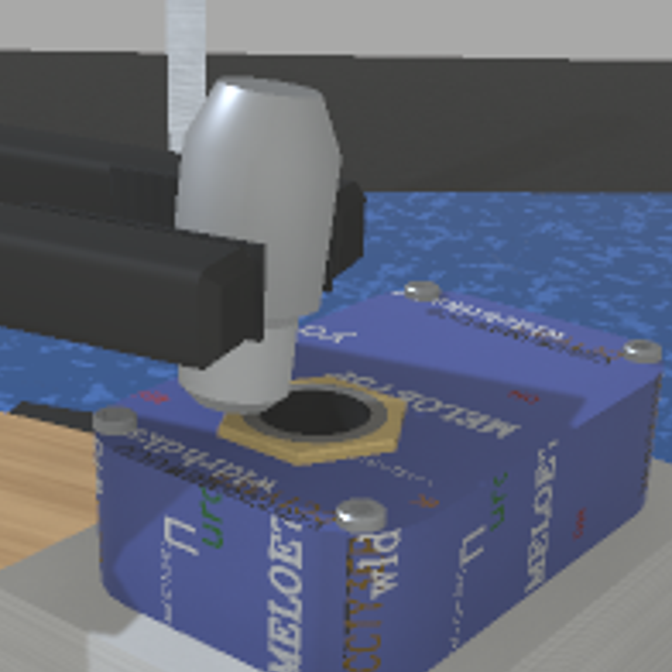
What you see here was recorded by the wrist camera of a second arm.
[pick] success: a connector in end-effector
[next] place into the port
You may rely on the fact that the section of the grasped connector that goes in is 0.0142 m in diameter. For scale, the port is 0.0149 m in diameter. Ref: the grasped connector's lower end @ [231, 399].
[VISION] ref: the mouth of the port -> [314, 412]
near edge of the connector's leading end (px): [230, 413]
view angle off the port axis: 66°
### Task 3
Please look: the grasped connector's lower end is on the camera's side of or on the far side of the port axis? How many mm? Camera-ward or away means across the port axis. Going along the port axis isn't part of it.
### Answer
camera's side, 2.2 mm
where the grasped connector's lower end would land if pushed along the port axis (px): [231, 418]
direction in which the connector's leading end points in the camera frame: [-0.15, 0.92, 0.37]
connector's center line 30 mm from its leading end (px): [260, 167]
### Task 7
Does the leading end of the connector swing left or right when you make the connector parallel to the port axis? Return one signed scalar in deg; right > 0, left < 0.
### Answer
7
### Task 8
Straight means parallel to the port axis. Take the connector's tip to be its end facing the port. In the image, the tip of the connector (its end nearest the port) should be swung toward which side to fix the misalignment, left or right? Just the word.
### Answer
right
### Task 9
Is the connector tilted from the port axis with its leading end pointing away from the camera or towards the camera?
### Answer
towards
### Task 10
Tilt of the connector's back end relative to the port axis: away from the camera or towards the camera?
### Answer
away
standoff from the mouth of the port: 2.5 mm
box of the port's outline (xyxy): [257, 389, 371, 435]
